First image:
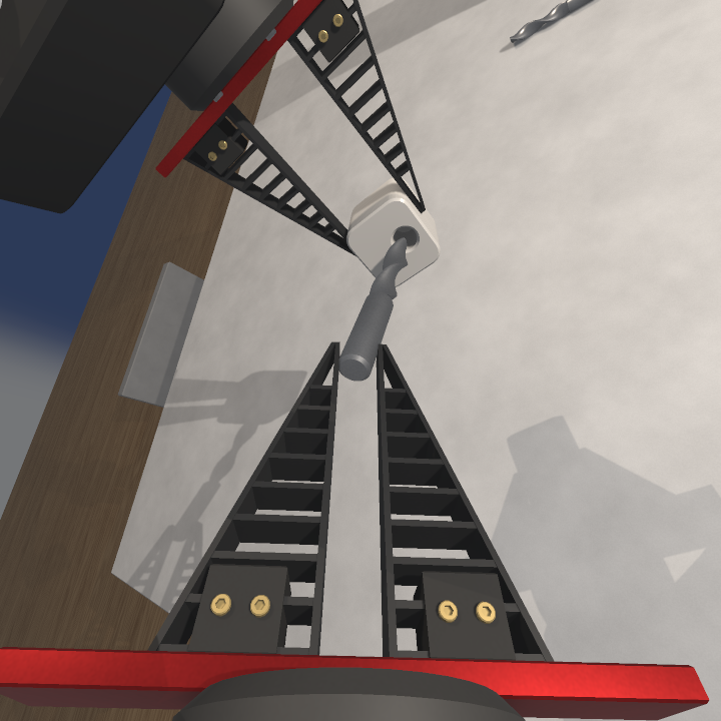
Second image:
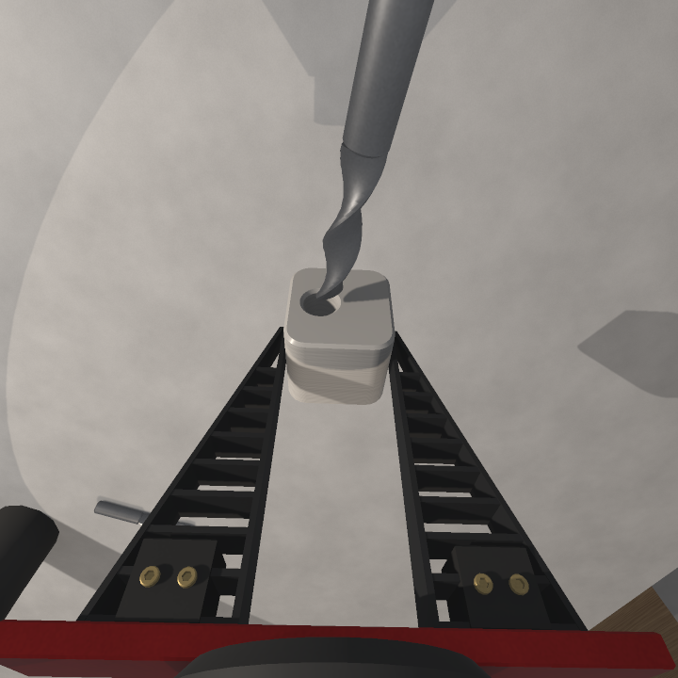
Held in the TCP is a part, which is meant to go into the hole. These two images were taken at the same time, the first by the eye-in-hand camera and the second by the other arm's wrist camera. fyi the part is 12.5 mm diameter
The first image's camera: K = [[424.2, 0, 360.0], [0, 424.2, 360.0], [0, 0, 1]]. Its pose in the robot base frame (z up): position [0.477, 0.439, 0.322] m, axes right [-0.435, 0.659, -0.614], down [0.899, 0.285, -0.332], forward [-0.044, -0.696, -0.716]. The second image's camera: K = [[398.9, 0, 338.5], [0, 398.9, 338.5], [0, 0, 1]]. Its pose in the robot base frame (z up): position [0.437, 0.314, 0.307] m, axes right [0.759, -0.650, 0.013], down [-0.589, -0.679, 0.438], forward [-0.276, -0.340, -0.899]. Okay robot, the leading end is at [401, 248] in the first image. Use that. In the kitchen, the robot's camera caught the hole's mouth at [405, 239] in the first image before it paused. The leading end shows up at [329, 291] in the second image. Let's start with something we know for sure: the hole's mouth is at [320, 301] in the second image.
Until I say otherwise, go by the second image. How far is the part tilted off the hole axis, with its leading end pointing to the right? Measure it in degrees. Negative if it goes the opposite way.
-8
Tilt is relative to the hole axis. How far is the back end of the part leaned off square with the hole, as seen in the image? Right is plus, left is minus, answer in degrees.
8°
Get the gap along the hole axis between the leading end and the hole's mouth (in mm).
4
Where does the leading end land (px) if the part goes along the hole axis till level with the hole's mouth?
[329, 300]
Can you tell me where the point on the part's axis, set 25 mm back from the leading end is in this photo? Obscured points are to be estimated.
[342, 240]
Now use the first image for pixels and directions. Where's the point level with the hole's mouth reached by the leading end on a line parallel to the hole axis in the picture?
[401, 244]
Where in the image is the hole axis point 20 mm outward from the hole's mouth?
[405, 256]
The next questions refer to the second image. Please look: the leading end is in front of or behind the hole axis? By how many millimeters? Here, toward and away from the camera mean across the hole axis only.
1 mm behind
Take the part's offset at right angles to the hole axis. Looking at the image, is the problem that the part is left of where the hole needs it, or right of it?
It's right of it.
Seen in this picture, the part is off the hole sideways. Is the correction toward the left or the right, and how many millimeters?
Toward the left, 3 mm
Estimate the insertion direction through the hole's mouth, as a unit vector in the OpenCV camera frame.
[-0.04, 0.67, 0.74]
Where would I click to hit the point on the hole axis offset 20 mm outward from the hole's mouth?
[320, 258]
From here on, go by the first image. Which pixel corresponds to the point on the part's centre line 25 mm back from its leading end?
[392, 269]
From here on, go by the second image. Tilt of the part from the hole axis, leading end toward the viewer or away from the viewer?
away
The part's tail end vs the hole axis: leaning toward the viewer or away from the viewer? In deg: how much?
7° toward
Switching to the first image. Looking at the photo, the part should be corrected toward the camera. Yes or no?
Yes
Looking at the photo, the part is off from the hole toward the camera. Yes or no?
No
